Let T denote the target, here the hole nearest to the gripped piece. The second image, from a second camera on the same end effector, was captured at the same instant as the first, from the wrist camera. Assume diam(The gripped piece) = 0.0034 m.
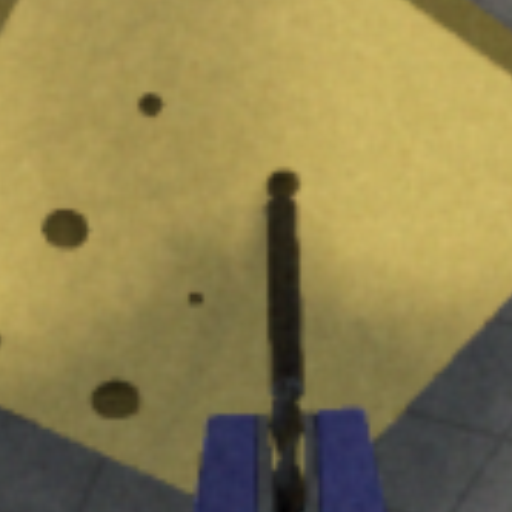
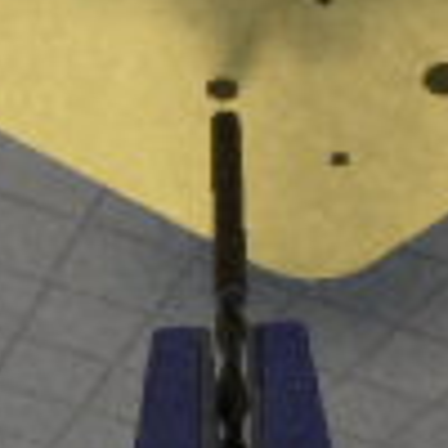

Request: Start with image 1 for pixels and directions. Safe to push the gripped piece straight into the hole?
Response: No. Swing the gripped piece's tail end 7° right and 7° to the near side, pivoting on its leading end. Move the gripped piece 0.1 cm right. Then push it straight in.
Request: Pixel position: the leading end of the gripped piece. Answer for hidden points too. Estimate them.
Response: [281, 205]
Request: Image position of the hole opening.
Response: [283, 185]
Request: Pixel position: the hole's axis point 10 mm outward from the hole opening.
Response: [294, 233]
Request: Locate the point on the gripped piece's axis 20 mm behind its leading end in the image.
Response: [285, 337]
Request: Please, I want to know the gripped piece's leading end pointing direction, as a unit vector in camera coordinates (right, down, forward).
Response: [0.00, -0.78, 0.63]
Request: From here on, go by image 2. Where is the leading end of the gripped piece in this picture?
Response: [225, 119]
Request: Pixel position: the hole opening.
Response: [222, 90]
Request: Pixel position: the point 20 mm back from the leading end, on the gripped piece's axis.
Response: [229, 246]
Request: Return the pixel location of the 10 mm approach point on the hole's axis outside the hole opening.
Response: [214, 158]
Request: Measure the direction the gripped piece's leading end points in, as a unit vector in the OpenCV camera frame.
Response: [0.00, -0.78, 0.63]
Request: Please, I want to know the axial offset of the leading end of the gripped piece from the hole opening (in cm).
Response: 0.4
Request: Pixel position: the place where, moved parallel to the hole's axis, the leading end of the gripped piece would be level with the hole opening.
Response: [228, 90]
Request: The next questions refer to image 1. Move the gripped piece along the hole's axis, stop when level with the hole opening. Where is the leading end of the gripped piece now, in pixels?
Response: [277, 185]
